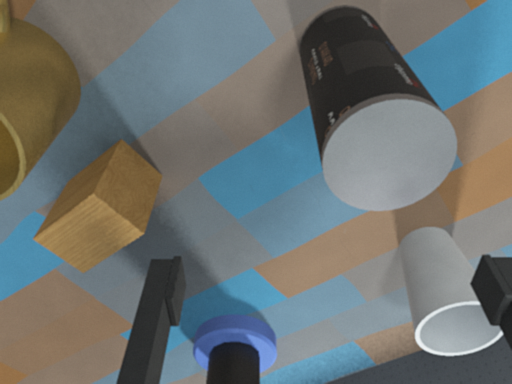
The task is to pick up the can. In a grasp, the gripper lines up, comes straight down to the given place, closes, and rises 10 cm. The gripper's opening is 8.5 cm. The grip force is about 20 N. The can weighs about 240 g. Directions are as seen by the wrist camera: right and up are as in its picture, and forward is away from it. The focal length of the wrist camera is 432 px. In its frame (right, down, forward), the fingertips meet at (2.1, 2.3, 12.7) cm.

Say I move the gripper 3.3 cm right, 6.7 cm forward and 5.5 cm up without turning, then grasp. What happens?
It's held firmly, and lifts cleanly.

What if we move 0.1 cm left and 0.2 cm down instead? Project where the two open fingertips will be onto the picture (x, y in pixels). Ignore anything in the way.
(182, 277) and (473, 276)

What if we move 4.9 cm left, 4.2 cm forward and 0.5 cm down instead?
(77, 263) and (294, 261)

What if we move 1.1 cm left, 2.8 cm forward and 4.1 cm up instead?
(167, 143) and (405, 140)

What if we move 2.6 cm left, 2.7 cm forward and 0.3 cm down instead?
(124, 264) and (363, 263)
